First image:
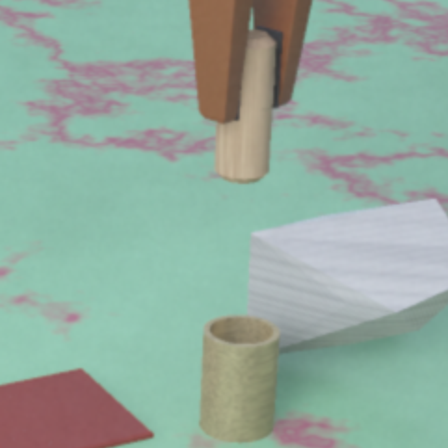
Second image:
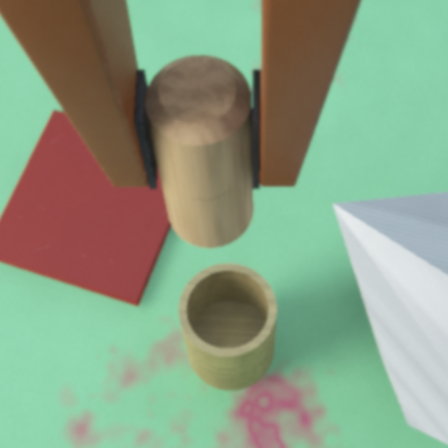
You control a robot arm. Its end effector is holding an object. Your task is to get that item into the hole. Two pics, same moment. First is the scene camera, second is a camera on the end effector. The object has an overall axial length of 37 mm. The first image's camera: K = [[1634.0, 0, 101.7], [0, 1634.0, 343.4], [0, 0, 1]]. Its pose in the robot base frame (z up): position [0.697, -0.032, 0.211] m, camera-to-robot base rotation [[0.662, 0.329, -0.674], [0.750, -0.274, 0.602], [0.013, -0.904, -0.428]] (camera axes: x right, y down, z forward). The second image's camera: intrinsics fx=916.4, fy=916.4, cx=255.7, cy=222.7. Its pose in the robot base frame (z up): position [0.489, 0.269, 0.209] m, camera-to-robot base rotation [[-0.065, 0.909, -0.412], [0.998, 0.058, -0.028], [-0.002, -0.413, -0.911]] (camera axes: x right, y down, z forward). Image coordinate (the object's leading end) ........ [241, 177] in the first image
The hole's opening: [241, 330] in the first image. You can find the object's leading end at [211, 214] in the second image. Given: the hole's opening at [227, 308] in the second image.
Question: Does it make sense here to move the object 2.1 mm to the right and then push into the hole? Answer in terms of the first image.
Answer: Yes. It's already straight, so go ahead.
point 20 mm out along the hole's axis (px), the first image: [245, 260]
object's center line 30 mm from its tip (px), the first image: [246, 62]
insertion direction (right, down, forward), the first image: [-0.01, 0.90, 0.43]
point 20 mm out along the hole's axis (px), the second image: [224, 273]
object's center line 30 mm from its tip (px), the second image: [200, 118]
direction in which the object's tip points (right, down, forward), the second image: [0.00, 0.42, 0.91]
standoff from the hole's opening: 42.9 mm
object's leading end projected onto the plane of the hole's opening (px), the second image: [221, 301]
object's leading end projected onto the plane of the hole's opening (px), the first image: [233, 330]

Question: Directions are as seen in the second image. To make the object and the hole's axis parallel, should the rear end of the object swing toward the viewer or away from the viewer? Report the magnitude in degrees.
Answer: toward, 1°
